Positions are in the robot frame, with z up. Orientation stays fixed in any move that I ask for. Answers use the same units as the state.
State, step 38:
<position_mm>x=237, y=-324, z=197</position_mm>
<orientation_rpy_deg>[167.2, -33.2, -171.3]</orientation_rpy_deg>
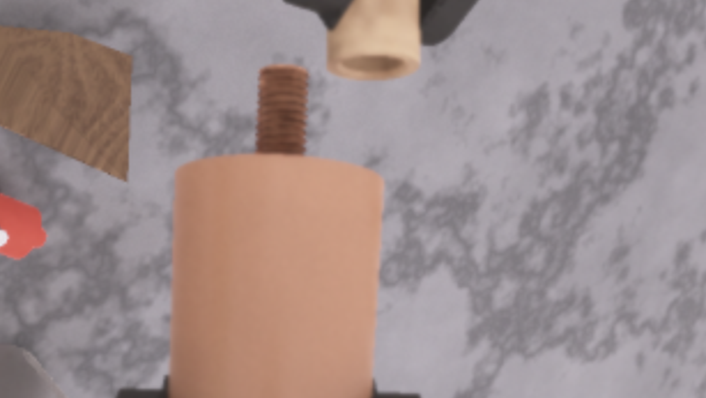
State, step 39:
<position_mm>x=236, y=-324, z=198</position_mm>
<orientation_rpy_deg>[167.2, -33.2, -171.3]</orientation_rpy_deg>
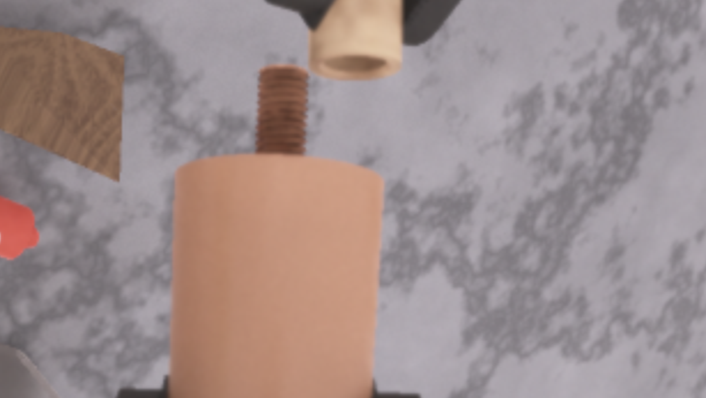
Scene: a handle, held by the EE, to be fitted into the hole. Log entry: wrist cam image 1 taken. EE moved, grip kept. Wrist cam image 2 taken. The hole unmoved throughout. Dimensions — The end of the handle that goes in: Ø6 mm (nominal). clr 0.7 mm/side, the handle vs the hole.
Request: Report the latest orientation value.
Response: [167.2, -33.2, -171.3]
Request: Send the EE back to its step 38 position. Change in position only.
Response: x=1, y=0, z=-1
